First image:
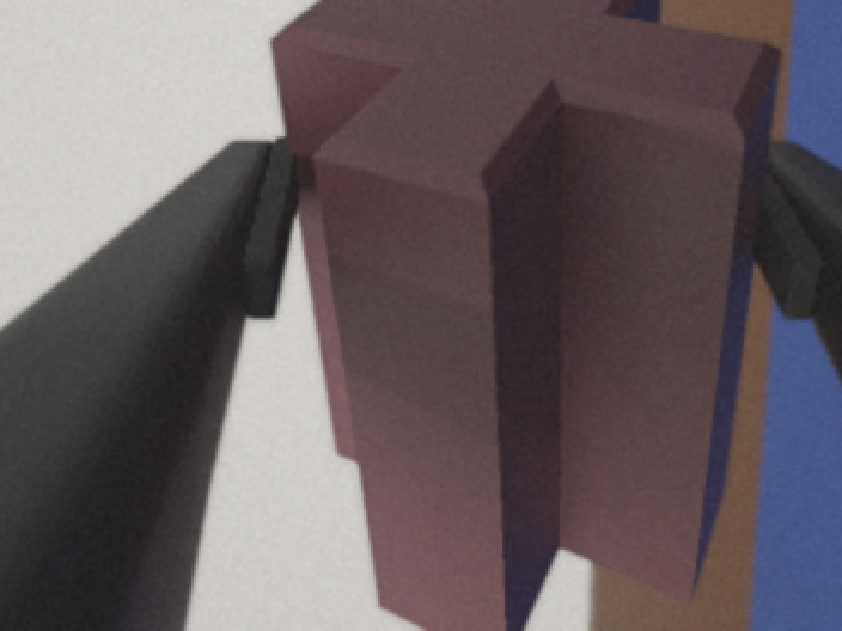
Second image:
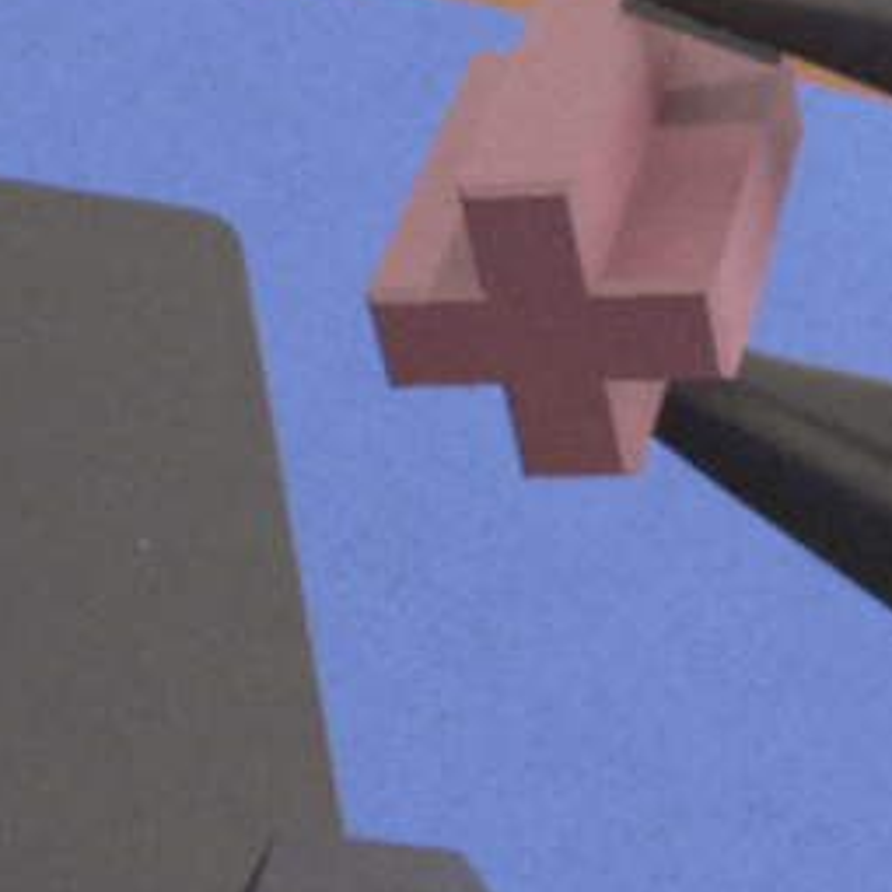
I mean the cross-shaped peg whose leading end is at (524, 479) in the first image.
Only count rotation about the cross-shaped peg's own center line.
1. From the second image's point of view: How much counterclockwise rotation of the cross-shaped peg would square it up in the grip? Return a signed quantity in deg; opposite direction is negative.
-28
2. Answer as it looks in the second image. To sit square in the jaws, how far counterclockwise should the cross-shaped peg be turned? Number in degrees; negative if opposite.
-28
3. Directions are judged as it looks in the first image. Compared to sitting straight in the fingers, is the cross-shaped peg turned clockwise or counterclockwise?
Clockwise
